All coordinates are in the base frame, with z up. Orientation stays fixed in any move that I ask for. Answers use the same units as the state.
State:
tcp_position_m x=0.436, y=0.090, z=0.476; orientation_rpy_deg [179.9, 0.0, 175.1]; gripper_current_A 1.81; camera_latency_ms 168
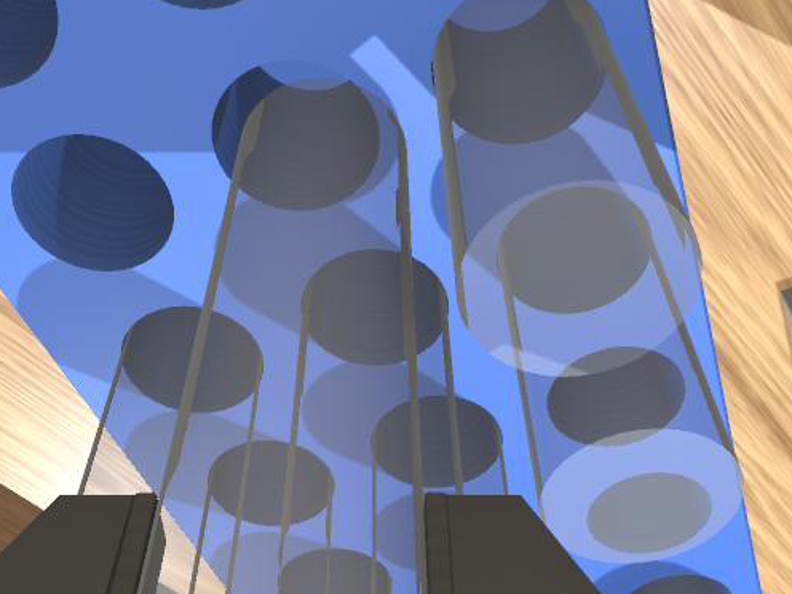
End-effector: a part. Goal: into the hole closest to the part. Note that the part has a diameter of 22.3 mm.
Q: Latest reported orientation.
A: [179.9, 0.0, 175.1]
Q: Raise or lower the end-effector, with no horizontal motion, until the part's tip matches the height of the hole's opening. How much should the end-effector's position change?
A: x=0.000, y=0.000, z=-0.003
